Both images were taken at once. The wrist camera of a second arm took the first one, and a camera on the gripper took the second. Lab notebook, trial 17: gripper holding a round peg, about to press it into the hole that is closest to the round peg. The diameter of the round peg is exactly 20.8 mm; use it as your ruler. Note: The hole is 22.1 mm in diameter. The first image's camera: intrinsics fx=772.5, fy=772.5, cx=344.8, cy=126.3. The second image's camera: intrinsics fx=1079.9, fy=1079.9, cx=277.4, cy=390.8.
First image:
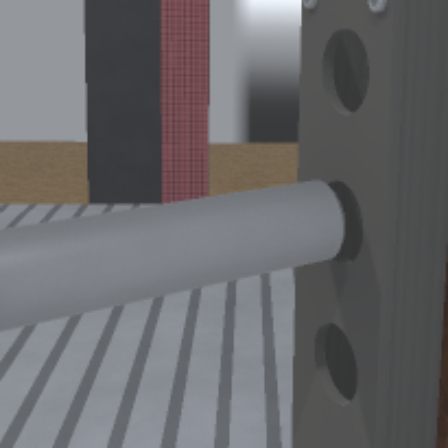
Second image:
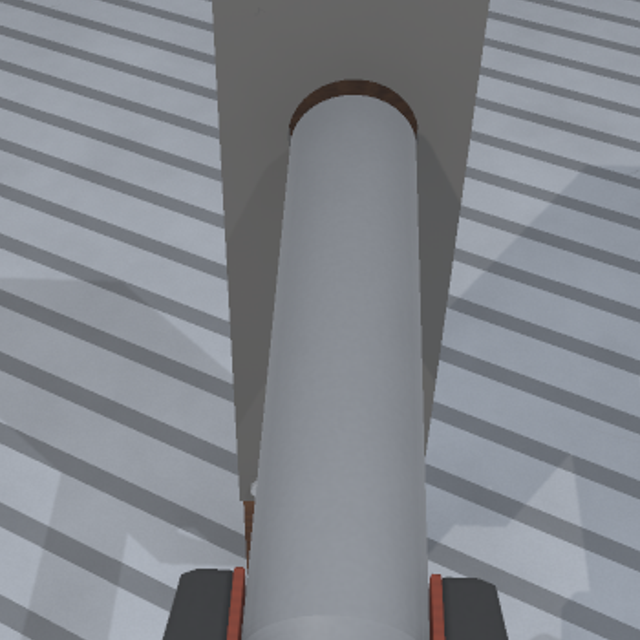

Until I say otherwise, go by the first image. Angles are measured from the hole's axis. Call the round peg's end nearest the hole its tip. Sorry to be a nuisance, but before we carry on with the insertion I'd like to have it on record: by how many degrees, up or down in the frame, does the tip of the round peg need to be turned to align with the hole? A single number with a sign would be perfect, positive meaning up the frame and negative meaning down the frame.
-2°
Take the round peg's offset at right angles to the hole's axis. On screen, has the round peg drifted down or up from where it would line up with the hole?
Up
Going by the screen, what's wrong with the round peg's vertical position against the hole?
It's high
